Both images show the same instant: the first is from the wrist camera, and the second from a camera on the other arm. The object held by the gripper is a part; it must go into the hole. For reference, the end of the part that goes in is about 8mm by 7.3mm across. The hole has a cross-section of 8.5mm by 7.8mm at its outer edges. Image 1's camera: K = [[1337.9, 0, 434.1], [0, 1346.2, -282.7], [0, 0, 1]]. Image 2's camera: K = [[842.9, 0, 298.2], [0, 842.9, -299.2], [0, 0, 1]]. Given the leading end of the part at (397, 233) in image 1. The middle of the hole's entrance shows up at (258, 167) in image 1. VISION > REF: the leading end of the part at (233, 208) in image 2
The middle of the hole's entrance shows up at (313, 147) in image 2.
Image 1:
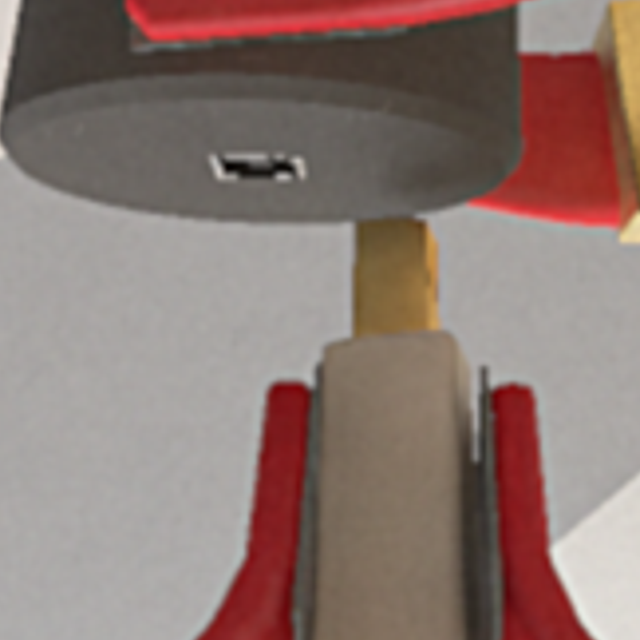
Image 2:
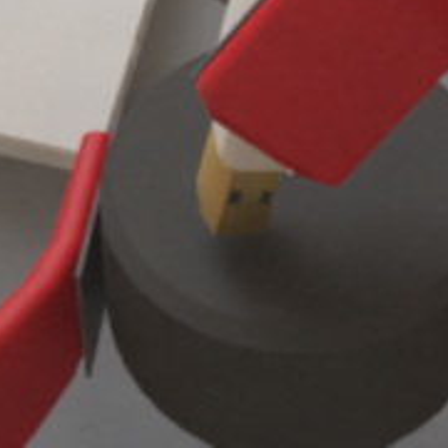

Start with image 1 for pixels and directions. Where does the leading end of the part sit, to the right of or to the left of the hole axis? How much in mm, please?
14.2 mm right
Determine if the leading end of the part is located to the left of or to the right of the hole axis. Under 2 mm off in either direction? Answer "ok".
right
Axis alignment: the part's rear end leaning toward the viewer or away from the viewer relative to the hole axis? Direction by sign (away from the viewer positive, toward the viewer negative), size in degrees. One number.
-14
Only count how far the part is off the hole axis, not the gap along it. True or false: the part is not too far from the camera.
False
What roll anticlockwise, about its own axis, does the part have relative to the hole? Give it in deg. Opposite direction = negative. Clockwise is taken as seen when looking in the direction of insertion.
13
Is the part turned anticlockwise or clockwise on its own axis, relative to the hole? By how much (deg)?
13° anticlockwise
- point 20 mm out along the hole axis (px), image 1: (241, 395)
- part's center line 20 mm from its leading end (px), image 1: (397, 445)
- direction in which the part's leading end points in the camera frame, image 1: [-0.02, -0.69, 0.72]
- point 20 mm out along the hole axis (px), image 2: (315, 15)
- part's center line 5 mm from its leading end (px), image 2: (243, 174)
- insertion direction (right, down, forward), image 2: [-0.01, 0.97, 0.24]
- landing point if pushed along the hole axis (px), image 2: (233, 237)
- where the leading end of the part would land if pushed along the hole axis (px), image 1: (398, 192)
